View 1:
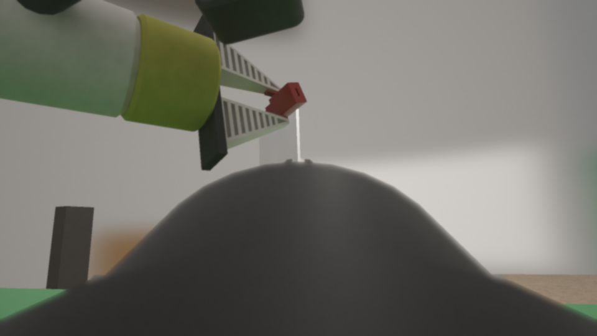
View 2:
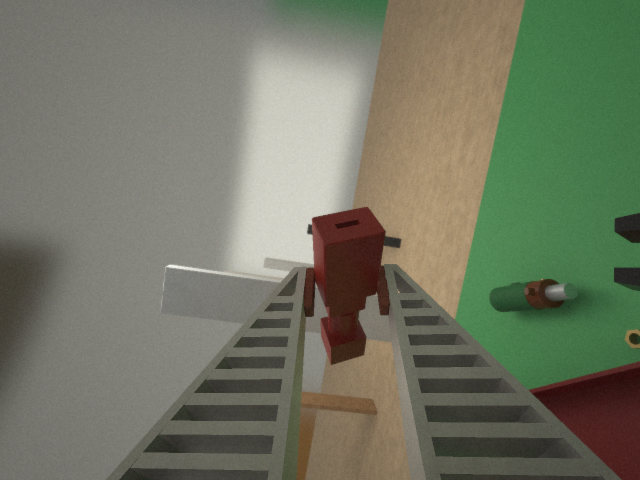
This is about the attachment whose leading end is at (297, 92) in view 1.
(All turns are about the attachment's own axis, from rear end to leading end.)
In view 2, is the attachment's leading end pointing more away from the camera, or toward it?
toward

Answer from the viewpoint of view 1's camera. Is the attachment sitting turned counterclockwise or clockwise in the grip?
counterclockwise

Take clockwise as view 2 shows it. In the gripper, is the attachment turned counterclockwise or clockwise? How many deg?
18.5 deg counterclockwise

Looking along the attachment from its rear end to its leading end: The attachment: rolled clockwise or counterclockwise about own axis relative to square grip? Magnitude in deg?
18.5 deg clockwise
